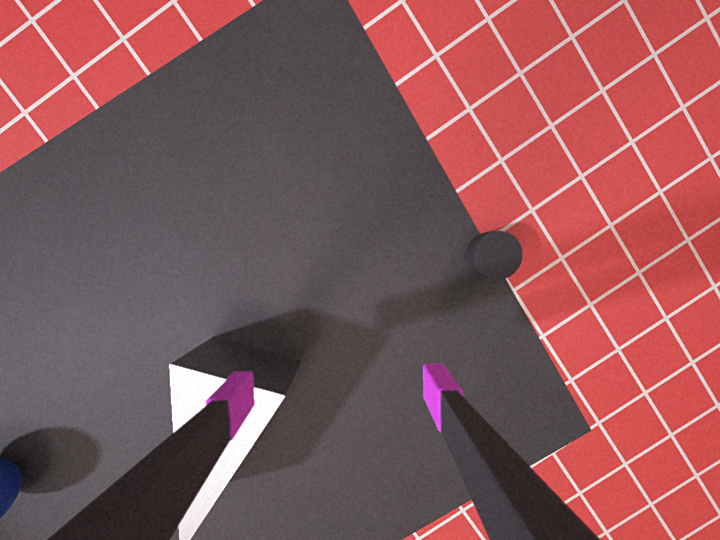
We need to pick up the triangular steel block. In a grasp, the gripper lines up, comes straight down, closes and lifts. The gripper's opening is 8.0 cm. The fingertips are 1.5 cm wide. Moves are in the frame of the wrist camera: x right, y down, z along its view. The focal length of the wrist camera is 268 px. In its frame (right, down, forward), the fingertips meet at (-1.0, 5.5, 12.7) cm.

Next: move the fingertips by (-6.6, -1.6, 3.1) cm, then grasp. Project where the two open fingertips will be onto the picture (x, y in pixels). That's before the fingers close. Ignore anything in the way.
(163, 337) and (299, 332)

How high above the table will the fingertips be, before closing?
1.7 cm

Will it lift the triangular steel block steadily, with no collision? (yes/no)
no

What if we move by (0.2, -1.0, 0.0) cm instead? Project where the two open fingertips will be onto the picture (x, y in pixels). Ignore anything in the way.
(259, 367) and (428, 360)
